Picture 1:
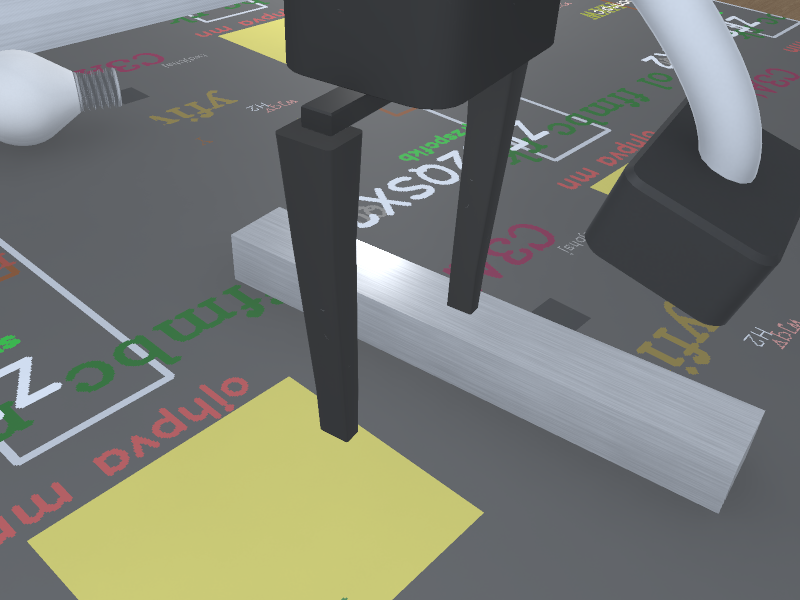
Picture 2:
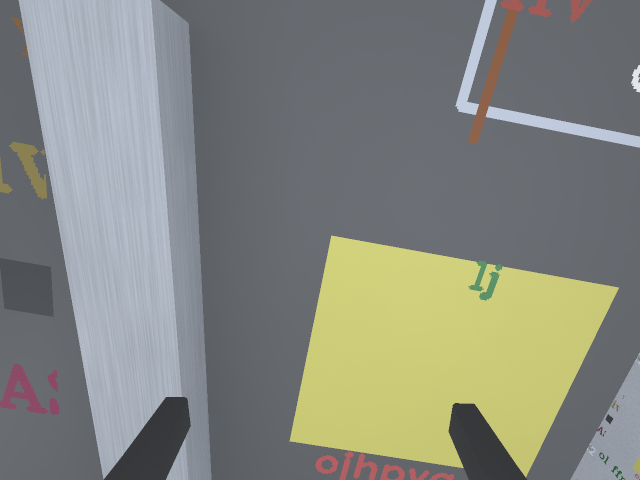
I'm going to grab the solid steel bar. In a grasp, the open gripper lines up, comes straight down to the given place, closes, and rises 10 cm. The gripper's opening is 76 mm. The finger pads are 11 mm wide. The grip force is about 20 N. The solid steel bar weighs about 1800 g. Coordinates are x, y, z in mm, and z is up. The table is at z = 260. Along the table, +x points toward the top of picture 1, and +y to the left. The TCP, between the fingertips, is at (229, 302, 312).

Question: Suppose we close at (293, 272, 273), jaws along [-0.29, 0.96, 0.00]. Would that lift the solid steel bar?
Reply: No.
